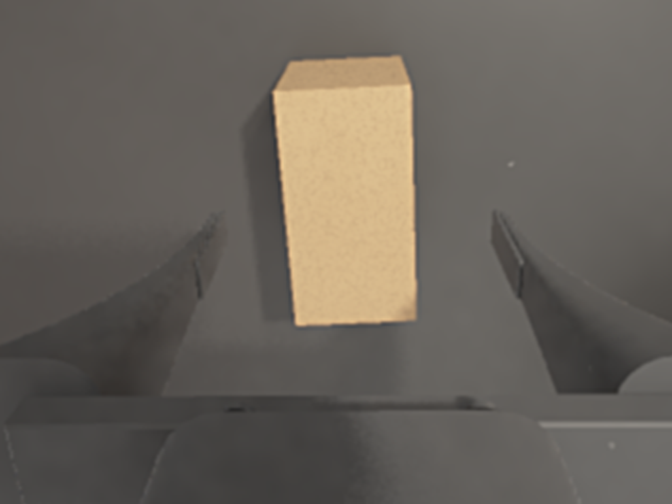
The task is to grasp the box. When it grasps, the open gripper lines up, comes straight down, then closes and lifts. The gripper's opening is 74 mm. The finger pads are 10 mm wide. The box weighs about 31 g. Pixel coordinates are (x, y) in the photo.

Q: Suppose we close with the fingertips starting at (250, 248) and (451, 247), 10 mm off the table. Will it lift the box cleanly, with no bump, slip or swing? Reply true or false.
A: true
